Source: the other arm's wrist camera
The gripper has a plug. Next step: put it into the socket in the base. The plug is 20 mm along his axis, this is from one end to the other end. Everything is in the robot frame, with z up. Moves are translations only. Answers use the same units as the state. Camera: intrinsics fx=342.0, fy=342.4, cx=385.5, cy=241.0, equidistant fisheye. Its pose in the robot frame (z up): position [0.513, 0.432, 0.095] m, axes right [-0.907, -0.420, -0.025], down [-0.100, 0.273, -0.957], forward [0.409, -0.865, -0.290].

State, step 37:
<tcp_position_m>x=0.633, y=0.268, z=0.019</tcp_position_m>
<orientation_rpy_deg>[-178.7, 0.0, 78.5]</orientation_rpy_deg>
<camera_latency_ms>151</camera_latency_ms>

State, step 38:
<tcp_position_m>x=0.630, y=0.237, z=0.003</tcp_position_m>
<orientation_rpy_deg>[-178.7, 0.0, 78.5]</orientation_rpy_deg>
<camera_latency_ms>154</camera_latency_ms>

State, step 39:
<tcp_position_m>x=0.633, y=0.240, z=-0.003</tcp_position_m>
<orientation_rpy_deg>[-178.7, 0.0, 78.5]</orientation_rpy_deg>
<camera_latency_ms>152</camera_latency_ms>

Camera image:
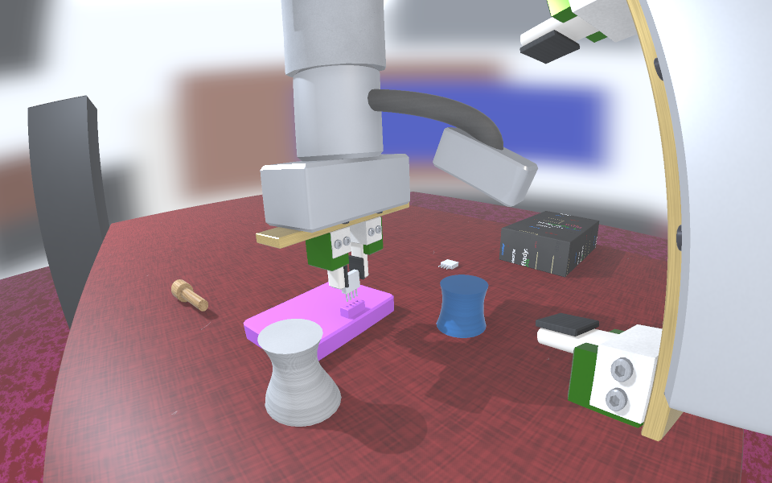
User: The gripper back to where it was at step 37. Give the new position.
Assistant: x=0.633, y=0.268, z=0.019
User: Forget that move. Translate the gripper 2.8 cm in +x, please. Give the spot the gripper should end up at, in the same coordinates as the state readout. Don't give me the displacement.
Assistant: x=0.661, y=0.240, z=-0.003
